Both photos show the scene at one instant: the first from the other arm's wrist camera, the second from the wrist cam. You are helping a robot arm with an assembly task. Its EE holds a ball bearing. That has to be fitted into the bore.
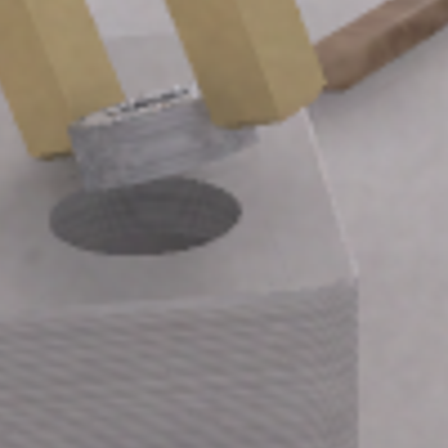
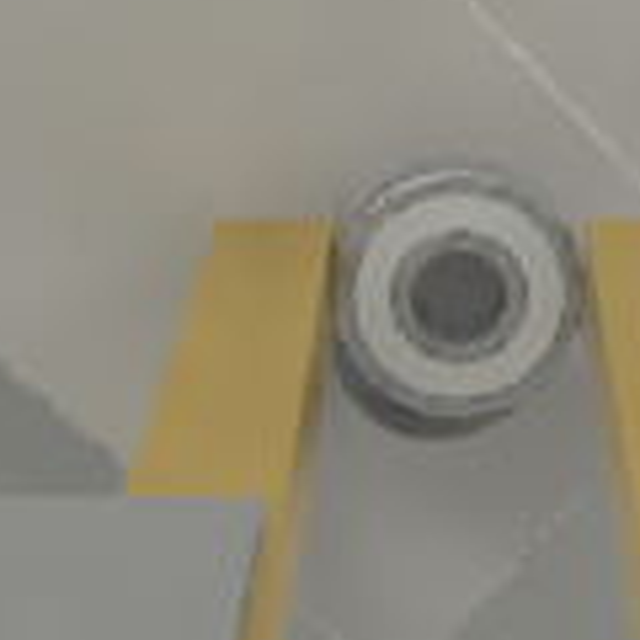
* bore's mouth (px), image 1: (144, 214)
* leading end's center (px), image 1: (172, 161)
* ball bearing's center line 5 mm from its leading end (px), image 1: (161, 124)
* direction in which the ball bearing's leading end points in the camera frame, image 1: [0.28, 0.92, 0.26]
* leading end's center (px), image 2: (458, 275)
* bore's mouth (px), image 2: (448, 324)
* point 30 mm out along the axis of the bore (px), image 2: (568, 430)
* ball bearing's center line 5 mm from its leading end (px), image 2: (458, 288)
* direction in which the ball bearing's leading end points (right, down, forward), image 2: [0.01, -0.14, 0.99]
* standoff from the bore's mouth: 4.7 mm
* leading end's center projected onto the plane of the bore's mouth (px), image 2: (442, 261)
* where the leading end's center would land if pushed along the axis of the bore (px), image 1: (174, 195)
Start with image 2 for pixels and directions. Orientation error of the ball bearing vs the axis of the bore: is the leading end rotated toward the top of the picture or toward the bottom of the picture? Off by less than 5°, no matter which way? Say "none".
none
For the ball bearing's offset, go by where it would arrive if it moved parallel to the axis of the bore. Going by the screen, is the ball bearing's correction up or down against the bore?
The correction is down on the screen.
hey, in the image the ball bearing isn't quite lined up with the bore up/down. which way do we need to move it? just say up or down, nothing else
down
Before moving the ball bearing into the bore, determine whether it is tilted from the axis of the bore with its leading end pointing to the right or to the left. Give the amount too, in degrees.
20° right
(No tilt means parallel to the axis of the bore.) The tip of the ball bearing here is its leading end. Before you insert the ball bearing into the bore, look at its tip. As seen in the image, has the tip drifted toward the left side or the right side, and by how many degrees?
The right side, 20 degrees
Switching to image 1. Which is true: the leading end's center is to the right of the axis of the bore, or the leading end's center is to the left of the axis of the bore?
right
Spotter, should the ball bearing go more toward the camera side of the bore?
Yes
